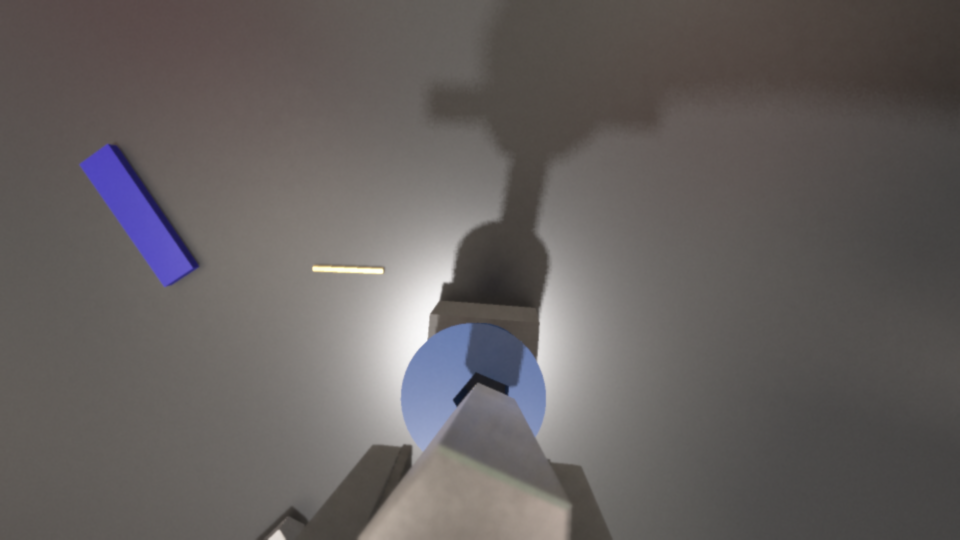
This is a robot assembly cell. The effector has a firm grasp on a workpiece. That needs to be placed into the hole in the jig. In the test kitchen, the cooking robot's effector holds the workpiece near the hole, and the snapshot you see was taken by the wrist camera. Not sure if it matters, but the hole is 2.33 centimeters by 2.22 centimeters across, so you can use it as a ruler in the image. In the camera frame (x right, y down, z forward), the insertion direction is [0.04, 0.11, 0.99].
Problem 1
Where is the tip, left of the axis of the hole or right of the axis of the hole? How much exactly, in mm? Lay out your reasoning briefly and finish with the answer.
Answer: Tip at (485, 417), hole at (482, 402)
Gap along the axis ≈ 22.2 mm
Pushed straight in, it lands at (486, 405)
Its miss has a component of 4.0 px right
Scale that way ≈ 2.52 px/mm
Offset = 4.0 / 2.52 = 1.6 mm
Answer: right, 1.6 mm
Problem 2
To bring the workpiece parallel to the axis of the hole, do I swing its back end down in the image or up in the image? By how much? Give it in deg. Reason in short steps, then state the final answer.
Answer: Tip at (485, 417)
50 mm back along its center line: (482, 443)
If it were straight, that would be at (480, 461)
The difference has a component of 17.7 px up in the image
At about 4.37 px/mm, that's 17.7 / 4.37 = 4.1 mm
Its back end leans asin(4.1 / 50) = 5° that way, so its tip points down in the image
Answer: down, 5°
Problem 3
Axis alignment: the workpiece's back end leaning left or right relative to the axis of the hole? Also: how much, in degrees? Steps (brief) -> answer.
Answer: Tip at (485, 417)
50 mm back along its center line: (482, 443)
If it were straight, that would be at (480, 461)
The difference has a component of 1.7 px right
At about 4.2 px/mm, that's 1.7 / 4.2 = 0.4 mm
Its back end leans asin(0.4 / 50) = 0° that way
Answer: 0°
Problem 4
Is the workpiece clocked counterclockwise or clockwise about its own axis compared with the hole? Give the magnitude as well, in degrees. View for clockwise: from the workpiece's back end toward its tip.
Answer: 0°
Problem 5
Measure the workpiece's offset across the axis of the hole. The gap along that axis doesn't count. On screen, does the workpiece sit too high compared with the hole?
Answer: No
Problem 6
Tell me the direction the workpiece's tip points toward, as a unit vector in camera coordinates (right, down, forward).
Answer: [0.03, 0.19, 0.98]
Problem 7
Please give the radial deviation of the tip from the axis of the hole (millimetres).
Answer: 1.9 mm
